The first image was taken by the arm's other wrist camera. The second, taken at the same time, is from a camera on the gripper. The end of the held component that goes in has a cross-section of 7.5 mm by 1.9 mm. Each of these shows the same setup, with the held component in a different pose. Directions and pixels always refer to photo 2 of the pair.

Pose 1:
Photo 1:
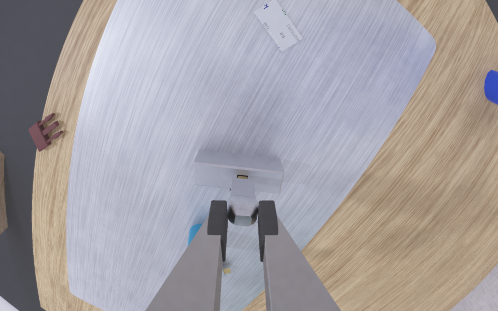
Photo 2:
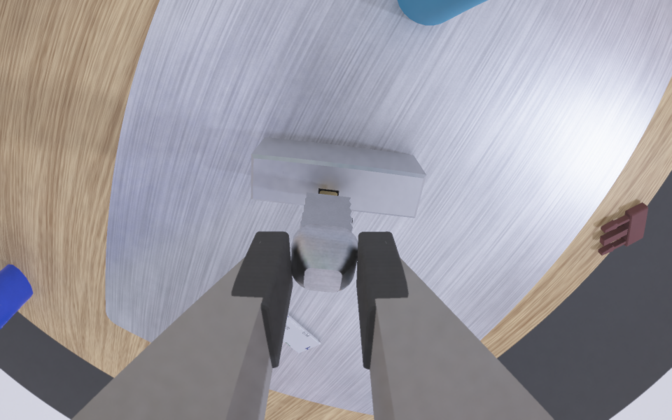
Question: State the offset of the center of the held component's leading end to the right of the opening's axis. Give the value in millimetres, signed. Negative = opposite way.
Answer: 0
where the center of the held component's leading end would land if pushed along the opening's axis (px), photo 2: (328, 192)

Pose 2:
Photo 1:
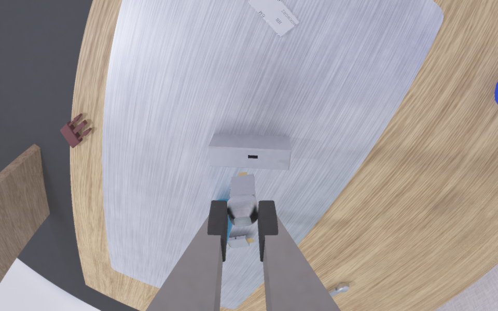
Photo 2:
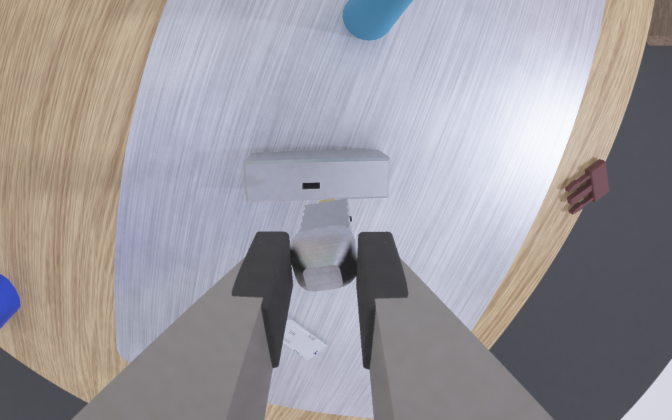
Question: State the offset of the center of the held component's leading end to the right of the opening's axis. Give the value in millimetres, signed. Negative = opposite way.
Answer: +7
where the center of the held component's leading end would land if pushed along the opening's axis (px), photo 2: (324, 185)

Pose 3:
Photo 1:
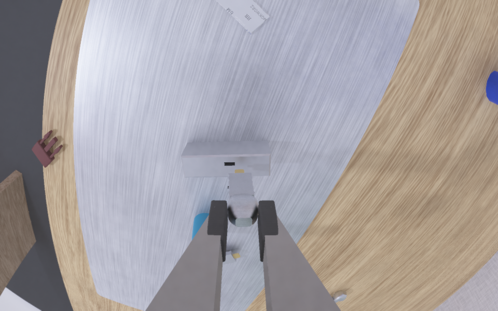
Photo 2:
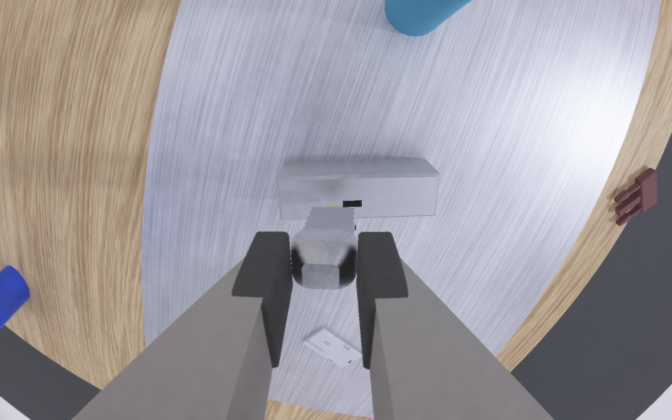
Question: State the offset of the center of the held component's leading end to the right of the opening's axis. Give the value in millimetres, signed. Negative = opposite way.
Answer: -8
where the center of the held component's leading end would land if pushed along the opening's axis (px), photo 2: (334, 201)
